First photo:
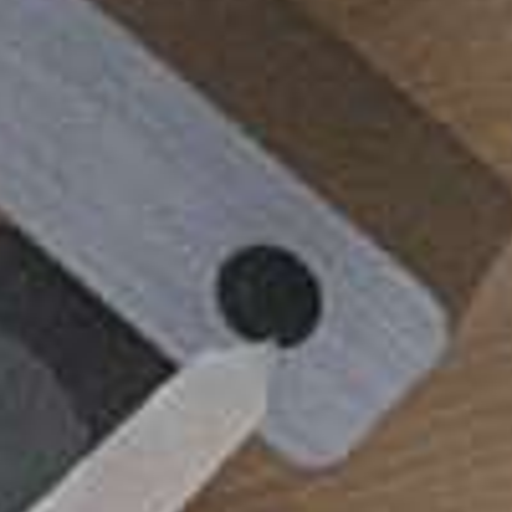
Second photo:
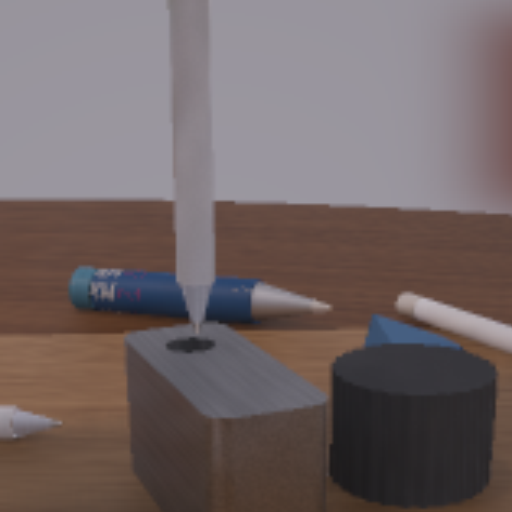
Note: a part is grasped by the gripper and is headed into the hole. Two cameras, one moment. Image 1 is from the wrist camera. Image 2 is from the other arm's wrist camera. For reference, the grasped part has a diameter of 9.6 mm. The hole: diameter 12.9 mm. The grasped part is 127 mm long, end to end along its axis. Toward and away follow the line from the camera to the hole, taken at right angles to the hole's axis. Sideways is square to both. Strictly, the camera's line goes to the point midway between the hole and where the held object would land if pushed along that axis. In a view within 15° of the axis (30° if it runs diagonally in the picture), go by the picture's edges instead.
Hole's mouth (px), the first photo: (268, 297)
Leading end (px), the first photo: (273, 343)
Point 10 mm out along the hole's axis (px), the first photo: (237, 333)
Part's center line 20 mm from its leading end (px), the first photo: (202, 415)
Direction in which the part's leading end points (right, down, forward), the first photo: [0.47, -0.40, 0.79]
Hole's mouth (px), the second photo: (190, 344)
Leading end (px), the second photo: (197, 333)
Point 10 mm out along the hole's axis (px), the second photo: (189, 306)
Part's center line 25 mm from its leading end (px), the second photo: (195, 238)
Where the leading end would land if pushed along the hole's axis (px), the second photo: (197, 339)
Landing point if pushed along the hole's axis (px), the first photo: (277, 337)
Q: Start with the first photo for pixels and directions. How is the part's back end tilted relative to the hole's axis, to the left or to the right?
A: Left
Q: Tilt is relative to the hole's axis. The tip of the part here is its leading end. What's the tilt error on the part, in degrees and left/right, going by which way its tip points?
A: 3° right
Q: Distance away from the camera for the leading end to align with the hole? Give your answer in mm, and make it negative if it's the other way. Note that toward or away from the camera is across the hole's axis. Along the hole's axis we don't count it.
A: -3.2
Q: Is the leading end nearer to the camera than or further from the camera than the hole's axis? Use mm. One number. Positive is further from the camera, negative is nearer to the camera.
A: +3.2
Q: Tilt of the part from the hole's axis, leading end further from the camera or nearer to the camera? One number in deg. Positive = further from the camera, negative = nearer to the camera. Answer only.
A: 0
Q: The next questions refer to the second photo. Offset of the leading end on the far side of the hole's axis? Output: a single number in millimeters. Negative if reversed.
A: +4.5
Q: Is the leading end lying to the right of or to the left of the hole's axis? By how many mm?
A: 1.8 mm right
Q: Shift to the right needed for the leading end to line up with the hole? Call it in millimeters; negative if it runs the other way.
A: -1.8
